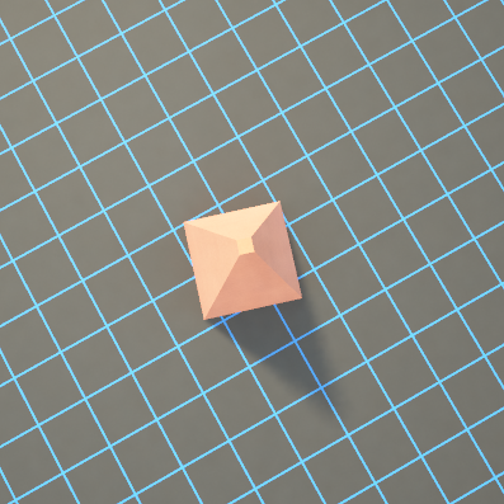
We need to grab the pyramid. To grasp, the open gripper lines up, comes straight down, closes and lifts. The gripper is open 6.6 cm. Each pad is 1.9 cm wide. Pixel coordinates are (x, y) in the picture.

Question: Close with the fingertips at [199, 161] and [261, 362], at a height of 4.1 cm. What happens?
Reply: It's held firmly, and lifts cleanly.
